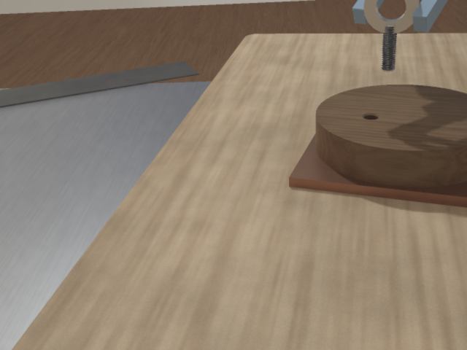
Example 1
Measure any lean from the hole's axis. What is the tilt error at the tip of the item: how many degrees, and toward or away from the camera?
4° away from the camera

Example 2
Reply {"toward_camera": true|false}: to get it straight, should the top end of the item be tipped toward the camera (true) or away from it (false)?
{"toward_camera": false}

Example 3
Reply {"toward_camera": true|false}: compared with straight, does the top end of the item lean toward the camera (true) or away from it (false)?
{"toward_camera": true}

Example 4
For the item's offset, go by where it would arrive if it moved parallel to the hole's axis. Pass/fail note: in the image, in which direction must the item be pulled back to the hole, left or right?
Left

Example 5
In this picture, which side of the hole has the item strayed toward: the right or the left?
It has strayed toward the right.

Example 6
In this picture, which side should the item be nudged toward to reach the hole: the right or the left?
It should be nudged toward the left.
